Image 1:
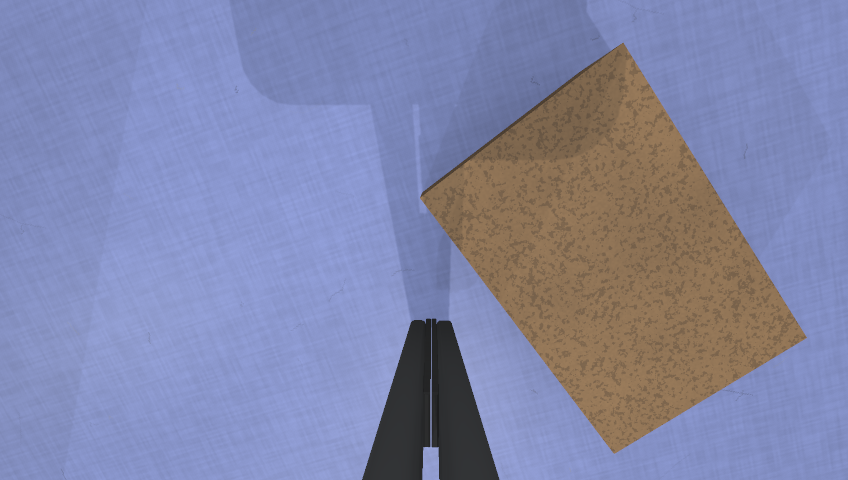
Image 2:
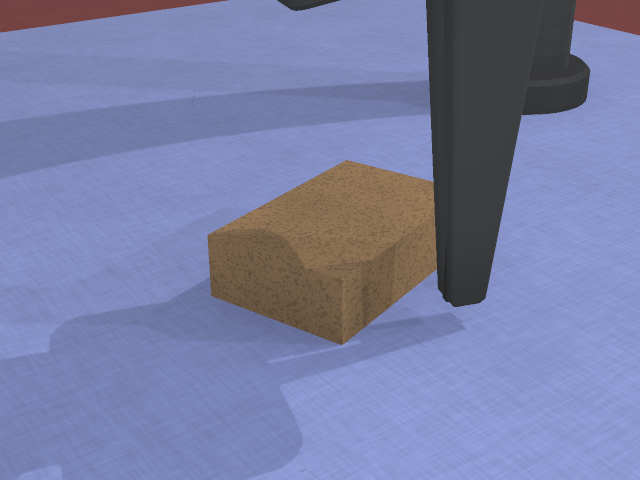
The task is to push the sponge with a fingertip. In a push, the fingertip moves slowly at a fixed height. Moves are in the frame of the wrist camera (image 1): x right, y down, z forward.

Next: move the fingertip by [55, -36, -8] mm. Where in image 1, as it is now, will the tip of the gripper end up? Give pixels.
[614, 226]

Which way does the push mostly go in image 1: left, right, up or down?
right

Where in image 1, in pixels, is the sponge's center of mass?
[596, 258]

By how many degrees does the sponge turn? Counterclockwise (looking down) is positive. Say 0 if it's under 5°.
-24
